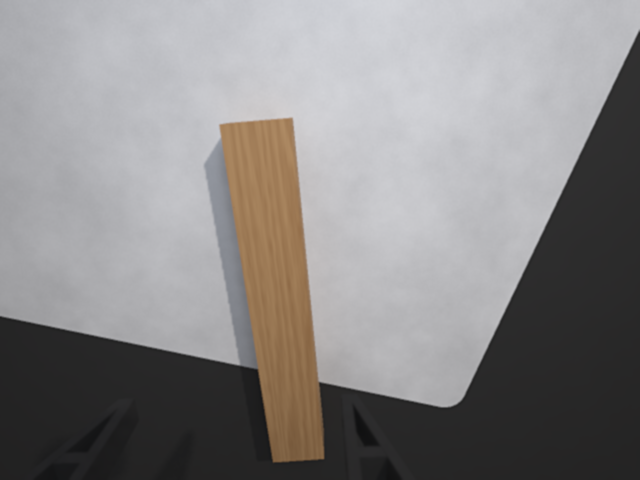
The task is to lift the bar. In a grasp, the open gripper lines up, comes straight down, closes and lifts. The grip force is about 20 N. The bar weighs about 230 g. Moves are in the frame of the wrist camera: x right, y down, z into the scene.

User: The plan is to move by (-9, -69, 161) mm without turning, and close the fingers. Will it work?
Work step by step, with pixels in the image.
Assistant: Open fingertips: (233, 214) and (316, 212)
Their height above the table: 7 mm
Way in: clear.
The fingers overlap it by 25 mm from their tips.
Width at the pads: 43 mm
Once gripped, the pads press on it head-on.
Weight: about 230 g
Center of mass: (282, 308), 74 mm horizontally from the middle of where it's gripped
The pads can hold that.
Answer: Yes

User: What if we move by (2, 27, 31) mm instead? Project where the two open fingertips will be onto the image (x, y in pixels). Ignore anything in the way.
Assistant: (181, 442) and (341, 439)

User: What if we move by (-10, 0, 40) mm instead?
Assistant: (160, 364) and (310, 361)

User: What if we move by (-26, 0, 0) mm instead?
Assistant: (50, 409) and (255, 405)

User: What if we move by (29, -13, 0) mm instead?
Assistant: (234, 365) and (438, 361)

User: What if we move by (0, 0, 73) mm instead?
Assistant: (209, 342) and (332, 340)

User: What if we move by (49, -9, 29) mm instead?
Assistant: (305, 351) and (466, 348)

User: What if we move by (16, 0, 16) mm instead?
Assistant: (206, 388) and (384, 384)

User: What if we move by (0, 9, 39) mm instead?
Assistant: (184, 386) and (335, 383)
